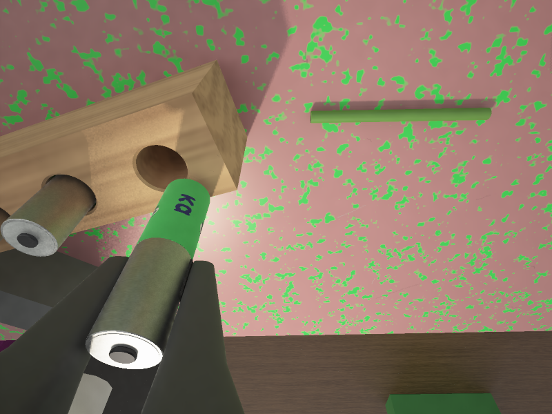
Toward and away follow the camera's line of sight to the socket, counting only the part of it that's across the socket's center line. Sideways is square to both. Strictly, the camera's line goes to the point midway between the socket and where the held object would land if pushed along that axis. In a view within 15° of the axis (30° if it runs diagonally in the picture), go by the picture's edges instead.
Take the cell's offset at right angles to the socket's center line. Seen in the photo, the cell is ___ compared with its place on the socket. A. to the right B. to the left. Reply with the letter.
A
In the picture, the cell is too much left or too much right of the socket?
Too much right
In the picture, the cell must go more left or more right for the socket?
More left
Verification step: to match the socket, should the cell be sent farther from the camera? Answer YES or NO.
NO
